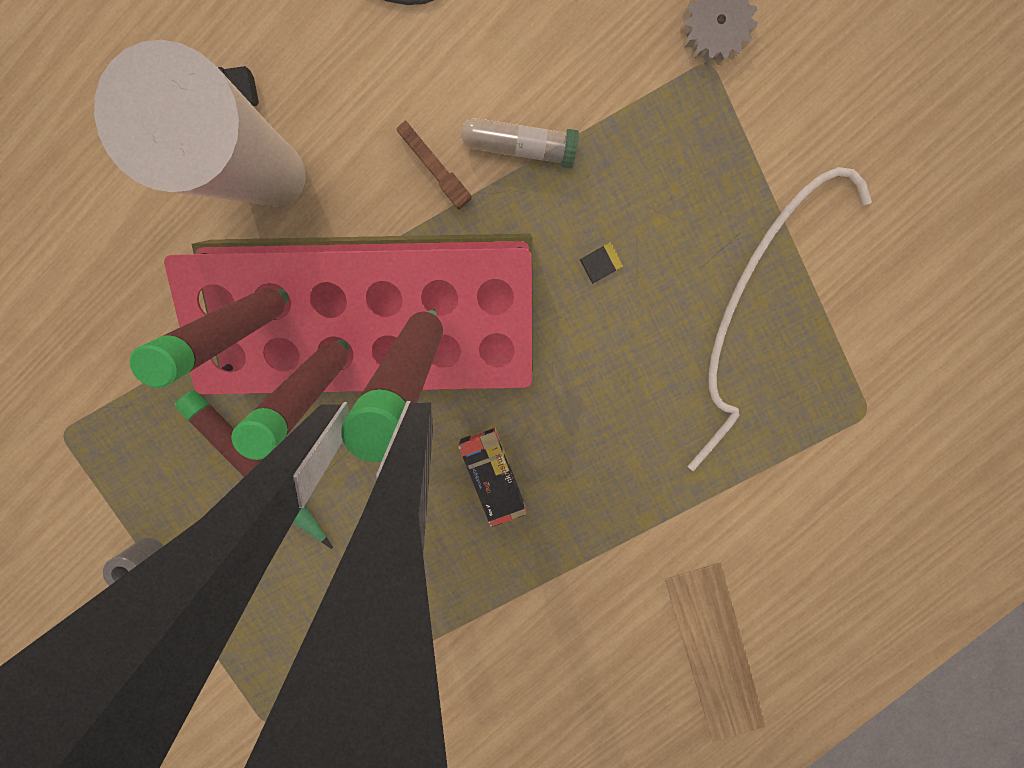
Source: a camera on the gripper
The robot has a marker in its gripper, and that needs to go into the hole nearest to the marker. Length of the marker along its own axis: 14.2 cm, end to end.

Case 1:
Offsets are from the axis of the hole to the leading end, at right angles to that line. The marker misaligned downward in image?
Yes

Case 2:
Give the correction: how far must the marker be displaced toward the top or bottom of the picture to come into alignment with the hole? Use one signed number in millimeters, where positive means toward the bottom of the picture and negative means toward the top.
-1.1 mm

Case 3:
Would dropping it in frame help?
No
